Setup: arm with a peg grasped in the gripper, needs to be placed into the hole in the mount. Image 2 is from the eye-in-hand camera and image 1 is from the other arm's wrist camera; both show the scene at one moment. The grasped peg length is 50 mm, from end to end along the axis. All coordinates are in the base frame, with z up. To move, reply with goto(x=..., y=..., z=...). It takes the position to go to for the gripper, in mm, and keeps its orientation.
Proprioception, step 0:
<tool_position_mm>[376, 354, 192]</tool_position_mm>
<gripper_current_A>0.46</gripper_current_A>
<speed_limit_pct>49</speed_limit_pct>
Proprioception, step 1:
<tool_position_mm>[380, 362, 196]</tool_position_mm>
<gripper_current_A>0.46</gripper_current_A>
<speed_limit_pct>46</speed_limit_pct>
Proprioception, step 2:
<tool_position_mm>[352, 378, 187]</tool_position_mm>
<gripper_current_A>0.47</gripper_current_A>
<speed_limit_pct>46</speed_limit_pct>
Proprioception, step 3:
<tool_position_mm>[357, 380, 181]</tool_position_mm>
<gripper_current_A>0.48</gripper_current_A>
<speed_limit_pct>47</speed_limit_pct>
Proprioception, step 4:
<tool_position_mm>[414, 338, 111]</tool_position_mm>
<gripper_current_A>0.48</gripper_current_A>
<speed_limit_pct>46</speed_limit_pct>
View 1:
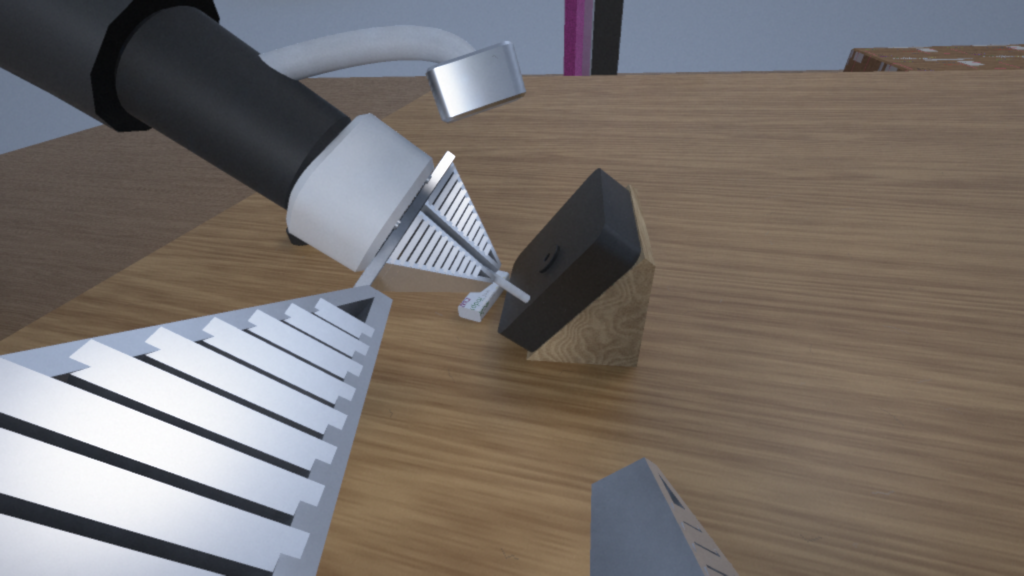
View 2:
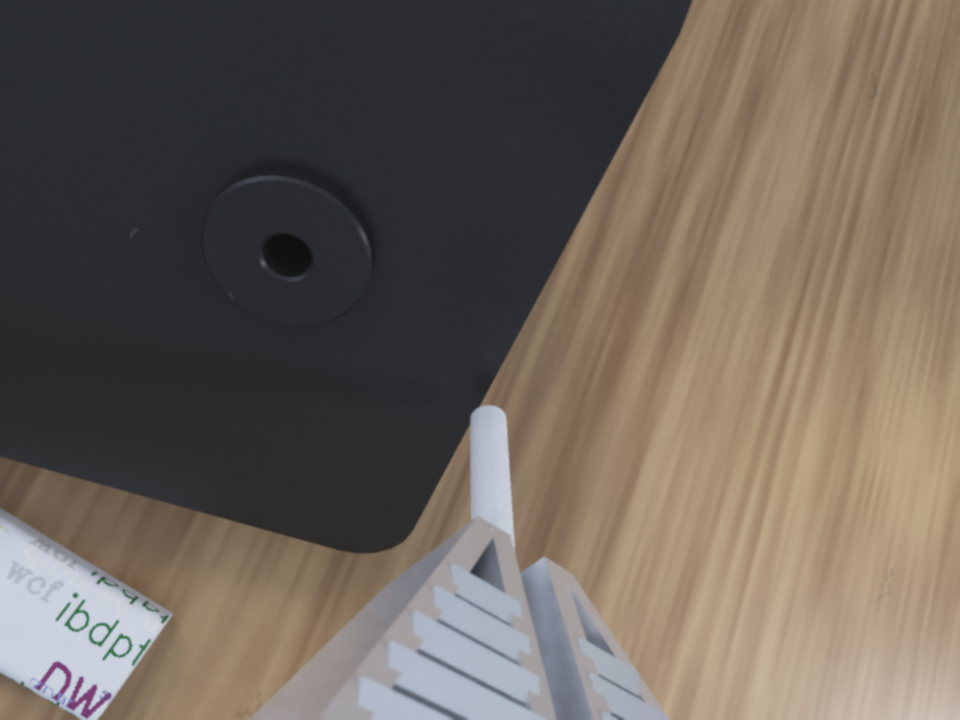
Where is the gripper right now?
[414, 338, 111]

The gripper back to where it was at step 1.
goto(x=380, y=362, z=196)
